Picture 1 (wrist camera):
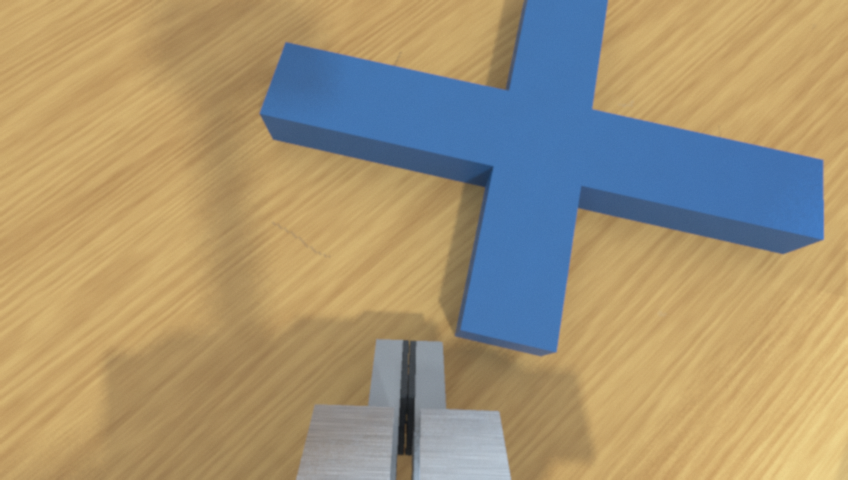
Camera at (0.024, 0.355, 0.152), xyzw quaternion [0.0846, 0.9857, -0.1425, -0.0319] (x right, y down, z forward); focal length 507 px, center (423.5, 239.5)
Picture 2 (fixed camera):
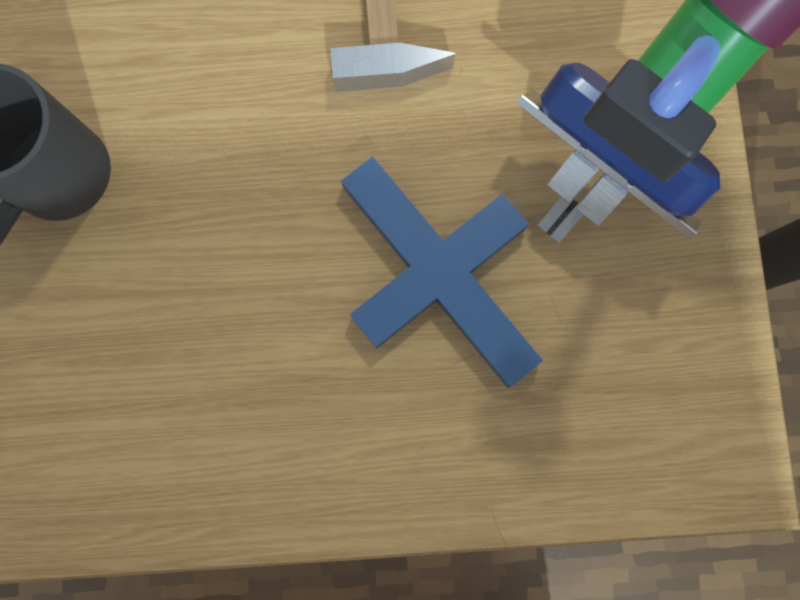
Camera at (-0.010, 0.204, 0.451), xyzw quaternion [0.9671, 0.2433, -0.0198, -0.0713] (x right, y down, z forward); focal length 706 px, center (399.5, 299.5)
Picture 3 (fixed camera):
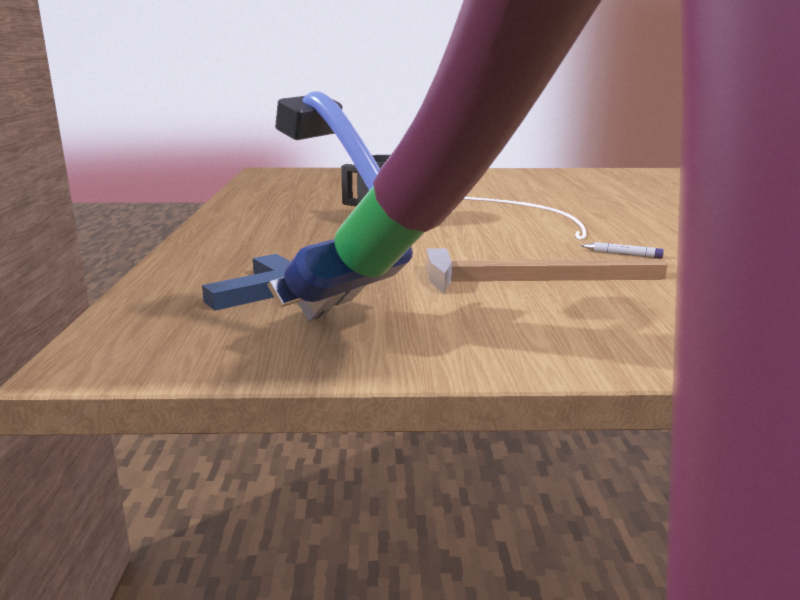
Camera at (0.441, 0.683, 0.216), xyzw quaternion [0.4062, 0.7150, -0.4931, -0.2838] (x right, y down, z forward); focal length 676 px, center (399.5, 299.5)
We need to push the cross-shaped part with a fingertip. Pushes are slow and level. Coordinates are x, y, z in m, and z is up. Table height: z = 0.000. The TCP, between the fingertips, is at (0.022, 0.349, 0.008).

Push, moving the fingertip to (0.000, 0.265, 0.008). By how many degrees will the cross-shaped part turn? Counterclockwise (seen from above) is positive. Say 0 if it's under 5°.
-20
